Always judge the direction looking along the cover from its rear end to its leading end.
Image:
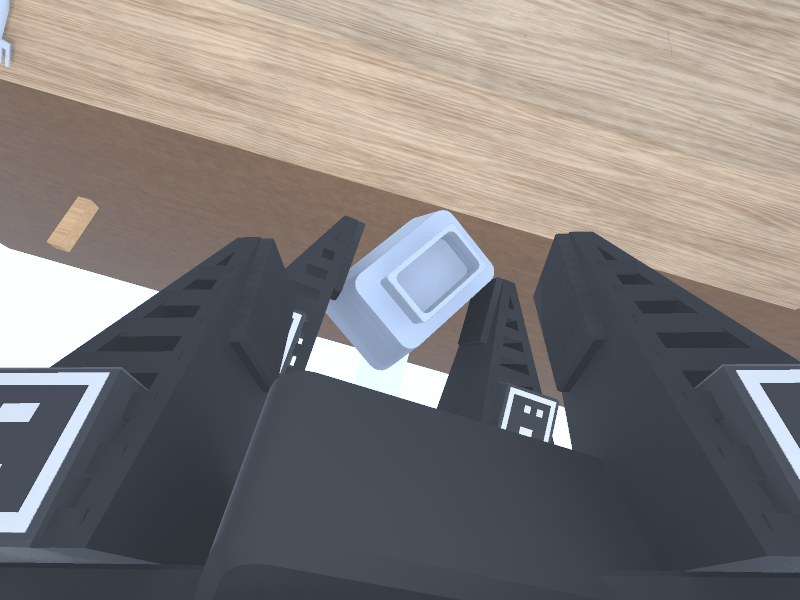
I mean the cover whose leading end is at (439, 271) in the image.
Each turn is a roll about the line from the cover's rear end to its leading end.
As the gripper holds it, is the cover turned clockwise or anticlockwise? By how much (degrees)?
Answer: 31 degrees anticlockwise
